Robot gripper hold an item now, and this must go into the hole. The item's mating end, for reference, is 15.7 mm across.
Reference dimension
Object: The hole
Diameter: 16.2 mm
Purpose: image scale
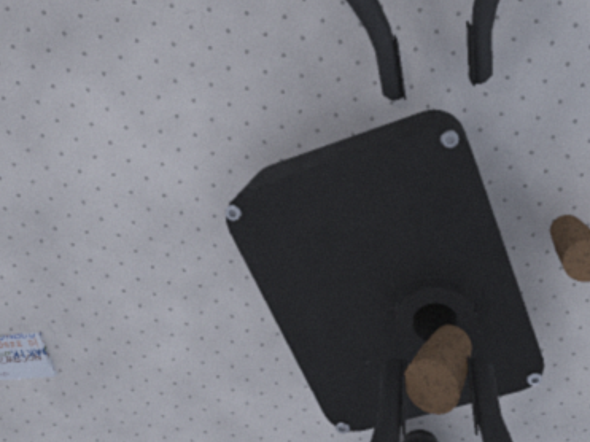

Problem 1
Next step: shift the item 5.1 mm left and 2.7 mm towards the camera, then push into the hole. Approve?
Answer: Not yet. Tilt the item's tail end 18° right and 10° away from the camera, pivoting on its leading end. Then make that move, and guide it straight in.
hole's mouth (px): [435, 323]
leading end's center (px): [452, 343]
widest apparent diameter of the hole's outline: 47 px
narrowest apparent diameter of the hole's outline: 39 px
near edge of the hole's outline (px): [433, 303]
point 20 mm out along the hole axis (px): [437, 366]
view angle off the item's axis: 34°
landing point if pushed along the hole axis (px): [450, 328]
